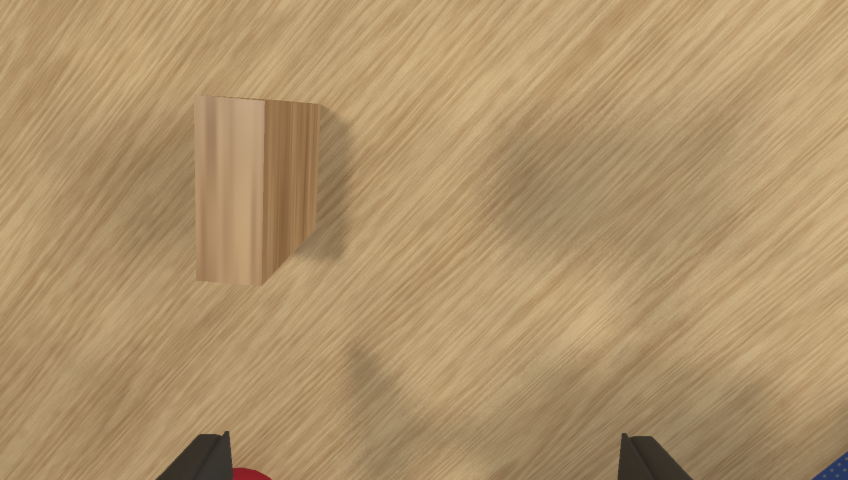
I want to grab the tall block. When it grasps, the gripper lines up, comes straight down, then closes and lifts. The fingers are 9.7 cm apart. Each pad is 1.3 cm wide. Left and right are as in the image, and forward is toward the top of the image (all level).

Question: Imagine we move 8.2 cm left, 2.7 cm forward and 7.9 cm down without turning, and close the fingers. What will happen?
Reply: It slips out as the fingers close.

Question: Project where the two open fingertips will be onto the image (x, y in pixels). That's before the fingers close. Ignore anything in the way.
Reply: (82, 263) and (336, 264)

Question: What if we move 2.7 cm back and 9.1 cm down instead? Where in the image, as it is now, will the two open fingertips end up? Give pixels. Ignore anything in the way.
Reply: (311, 377) and (539, 378)

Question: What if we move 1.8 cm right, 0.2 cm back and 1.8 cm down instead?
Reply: (317, 422) and (660, 423)
